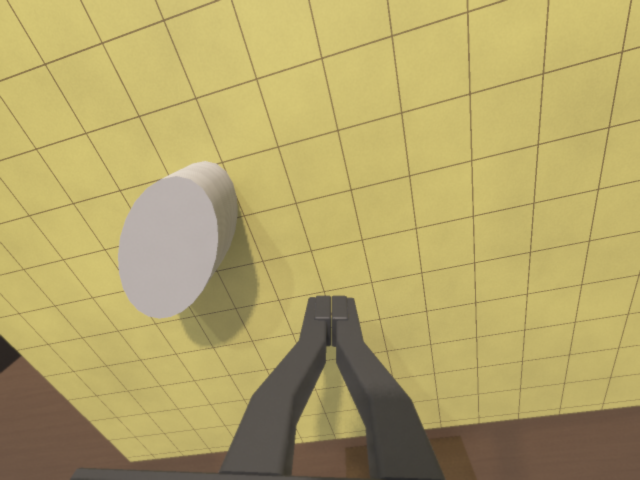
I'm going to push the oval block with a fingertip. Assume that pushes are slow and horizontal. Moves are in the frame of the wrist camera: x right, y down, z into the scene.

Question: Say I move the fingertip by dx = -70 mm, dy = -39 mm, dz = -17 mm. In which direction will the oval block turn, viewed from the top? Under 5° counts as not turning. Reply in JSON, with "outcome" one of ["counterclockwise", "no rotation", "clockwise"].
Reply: {"outcome": "counterclockwise"}

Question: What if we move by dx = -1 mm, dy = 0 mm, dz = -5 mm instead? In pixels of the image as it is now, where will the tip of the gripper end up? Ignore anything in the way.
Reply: (330, 311)

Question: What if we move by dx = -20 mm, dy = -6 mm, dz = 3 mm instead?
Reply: (291, 295)

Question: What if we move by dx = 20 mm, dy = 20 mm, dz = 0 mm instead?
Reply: (372, 350)

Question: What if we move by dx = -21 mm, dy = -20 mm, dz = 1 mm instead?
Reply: (289, 268)
